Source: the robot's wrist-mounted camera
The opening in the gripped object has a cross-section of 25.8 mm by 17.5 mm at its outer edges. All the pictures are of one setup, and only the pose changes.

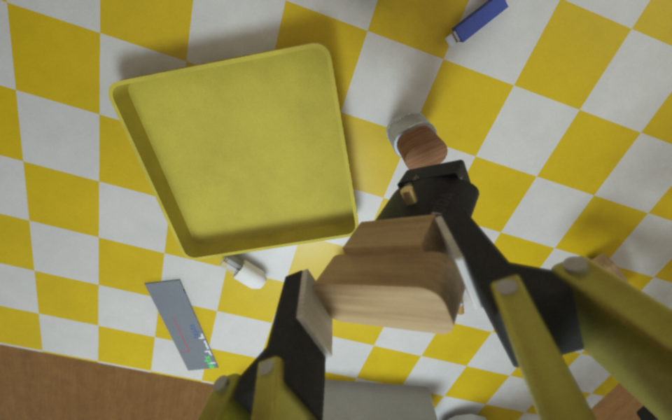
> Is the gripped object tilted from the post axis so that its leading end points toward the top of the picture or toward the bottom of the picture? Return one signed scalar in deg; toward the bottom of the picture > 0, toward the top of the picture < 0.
-10
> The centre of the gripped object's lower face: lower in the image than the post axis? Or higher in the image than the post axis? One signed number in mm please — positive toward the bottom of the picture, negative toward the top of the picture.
4
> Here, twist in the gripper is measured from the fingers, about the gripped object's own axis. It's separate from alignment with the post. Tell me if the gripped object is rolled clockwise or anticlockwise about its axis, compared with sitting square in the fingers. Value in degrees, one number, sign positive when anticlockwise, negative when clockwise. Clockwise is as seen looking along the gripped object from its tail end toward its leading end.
-1
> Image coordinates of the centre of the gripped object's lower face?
(439, 183)
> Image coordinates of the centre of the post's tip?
(426, 156)

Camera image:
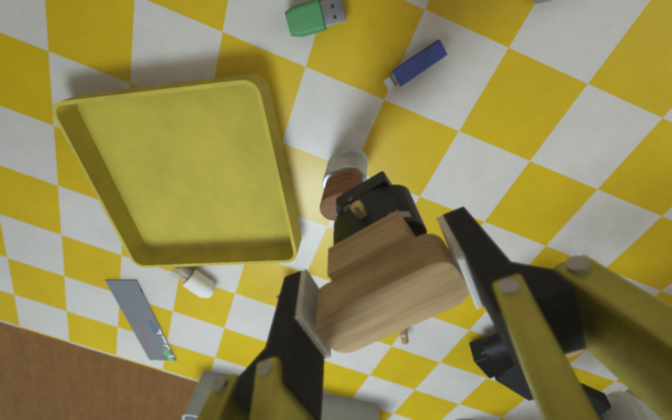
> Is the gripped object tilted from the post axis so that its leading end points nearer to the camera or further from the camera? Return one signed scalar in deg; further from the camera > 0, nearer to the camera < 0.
3
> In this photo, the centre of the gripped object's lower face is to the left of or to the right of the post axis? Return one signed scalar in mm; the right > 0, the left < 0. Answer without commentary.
15
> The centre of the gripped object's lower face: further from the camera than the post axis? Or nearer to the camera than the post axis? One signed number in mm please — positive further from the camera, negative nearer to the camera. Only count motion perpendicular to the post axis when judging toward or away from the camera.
-8
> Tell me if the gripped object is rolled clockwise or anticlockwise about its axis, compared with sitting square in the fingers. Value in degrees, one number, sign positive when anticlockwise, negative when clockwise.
8
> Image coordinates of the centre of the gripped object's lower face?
(368, 199)
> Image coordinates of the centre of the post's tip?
(340, 206)

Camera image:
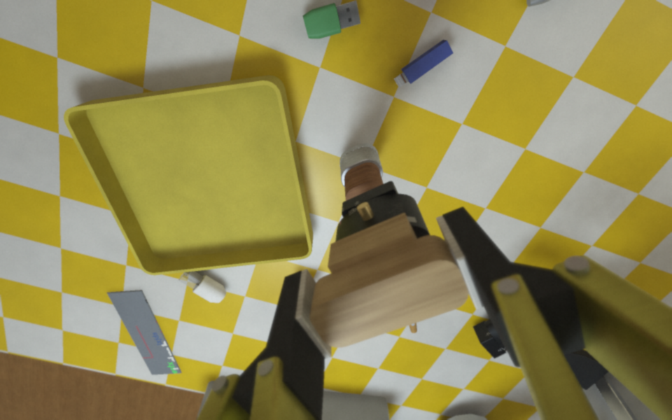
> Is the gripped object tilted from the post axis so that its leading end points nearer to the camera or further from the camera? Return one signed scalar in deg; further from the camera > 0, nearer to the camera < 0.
6
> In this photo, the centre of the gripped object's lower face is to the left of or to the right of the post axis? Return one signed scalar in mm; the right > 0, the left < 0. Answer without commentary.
4
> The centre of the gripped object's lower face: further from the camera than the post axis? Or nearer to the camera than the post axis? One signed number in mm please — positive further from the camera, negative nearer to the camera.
-2
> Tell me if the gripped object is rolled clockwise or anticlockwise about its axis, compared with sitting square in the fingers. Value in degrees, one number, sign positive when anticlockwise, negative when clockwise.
1
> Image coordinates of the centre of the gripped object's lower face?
(374, 207)
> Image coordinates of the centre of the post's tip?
(365, 195)

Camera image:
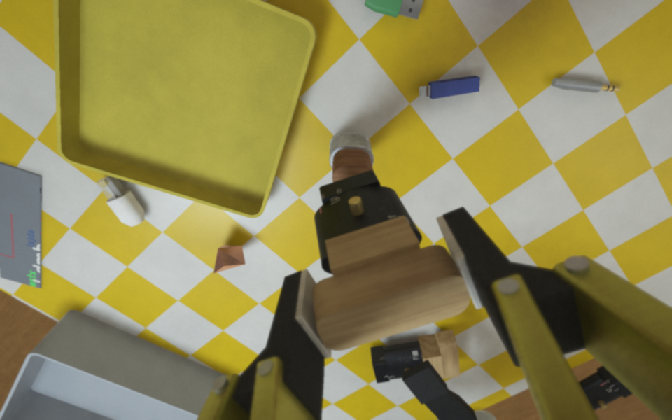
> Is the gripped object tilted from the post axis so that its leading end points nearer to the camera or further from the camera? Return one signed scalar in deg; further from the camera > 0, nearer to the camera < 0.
-5
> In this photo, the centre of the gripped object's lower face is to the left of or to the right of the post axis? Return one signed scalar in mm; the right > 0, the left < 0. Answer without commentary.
-2
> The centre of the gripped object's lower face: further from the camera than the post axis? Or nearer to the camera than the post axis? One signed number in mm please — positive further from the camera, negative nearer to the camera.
1
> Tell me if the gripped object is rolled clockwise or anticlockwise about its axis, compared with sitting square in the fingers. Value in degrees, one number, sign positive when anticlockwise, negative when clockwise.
-10
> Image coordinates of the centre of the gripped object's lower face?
(350, 194)
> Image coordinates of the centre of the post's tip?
(353, 178)
